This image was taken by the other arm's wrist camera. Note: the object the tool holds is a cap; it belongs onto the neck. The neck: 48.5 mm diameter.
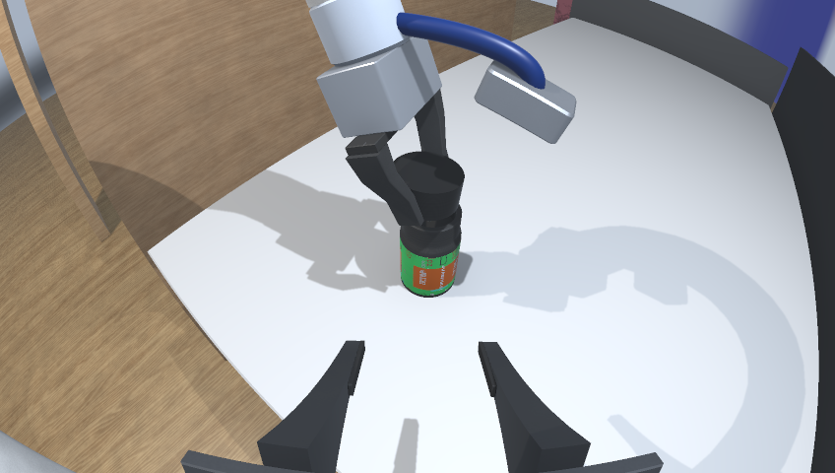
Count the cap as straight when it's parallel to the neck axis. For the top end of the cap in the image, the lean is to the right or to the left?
right
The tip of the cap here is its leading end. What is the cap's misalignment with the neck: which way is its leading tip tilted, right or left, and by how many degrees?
Left, 5 degrees
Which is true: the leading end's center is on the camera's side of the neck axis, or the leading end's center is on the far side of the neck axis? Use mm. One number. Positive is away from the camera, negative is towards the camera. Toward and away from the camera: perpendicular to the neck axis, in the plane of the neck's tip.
-9
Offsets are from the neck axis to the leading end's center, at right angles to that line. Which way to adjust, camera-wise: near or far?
Far.
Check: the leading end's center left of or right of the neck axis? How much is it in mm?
left, 7 mm
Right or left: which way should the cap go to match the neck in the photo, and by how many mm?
Right, 7 mm
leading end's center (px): (424, 197)
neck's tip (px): (432, 209)
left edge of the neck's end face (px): (403, 208)
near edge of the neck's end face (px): (431, 230)
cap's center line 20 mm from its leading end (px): (427, 176)
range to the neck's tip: 31.1 cm
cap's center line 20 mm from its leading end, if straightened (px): (424, 176)
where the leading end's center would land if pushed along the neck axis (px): (423, 217)
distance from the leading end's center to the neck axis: 11 mm
